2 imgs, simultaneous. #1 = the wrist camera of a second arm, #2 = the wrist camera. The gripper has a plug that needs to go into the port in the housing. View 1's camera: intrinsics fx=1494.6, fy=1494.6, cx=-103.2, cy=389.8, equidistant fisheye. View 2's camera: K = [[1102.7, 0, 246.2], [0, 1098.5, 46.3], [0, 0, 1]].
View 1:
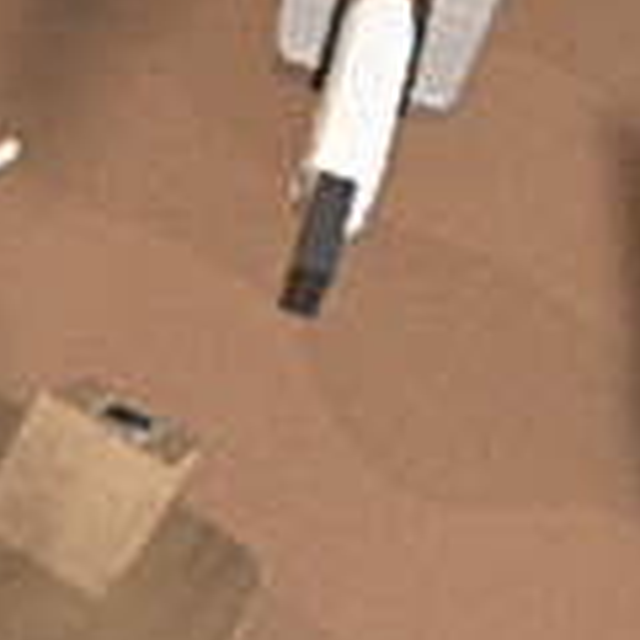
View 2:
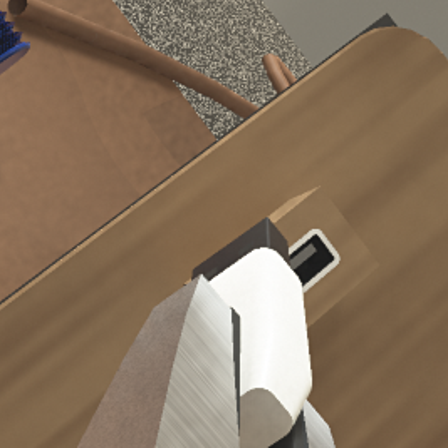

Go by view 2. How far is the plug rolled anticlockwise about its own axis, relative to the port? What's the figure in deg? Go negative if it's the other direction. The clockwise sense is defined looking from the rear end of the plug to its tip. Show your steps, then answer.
Across its tip, its midline runs from (202, 282) to (278, 228)
Matched to the port, that would run from (200, 280) to (279, 230)
So it's rolled about 3° anticlockwise
=> 3

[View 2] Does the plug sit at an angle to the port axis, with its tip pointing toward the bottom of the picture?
No

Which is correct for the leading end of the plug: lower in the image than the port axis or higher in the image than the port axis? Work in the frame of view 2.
Higher

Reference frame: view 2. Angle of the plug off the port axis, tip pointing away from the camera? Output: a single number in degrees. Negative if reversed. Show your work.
Tip at (240, 255)
10 mm back along its center line: (239, 291)
If it were straight, that would be at (262, 248)
The difference has a component of 29.9 px nearer to the camera
At about 8.19 px/mm, that's 29.9 / 8.19 = 3.7 mm
Its rear end leans asin(3.7 / 10) = 22° that way, so its tip points further from the camera
=> 22

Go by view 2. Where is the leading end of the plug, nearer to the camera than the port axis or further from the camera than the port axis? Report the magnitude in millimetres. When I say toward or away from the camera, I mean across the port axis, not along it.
13.3 mm nearer

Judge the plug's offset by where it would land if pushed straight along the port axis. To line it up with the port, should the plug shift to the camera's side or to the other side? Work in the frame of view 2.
the other side
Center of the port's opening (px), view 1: (128, 417)
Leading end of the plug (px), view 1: (304, 292)
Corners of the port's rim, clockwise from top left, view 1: (96, 411), (119, 400), (157, 423), (137, 436)
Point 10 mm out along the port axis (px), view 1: (176, 334)
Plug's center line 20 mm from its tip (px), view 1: (346, 142)
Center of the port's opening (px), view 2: (295, 271)
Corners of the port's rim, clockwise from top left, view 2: (253, 284), (316, 232), (335, 258), (273, 311)
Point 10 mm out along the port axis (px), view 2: (318, 265)
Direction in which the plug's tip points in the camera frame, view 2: [0.00, -0.23, 0.97]
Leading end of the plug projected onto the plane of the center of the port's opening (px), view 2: (202, 268)
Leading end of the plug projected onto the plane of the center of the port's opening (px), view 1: (213, 449)

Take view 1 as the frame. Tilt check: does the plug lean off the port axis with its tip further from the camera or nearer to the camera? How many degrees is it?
31° nearer

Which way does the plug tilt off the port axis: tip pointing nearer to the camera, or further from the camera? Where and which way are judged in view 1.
Nearer

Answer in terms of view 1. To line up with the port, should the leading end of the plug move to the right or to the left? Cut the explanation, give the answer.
Left
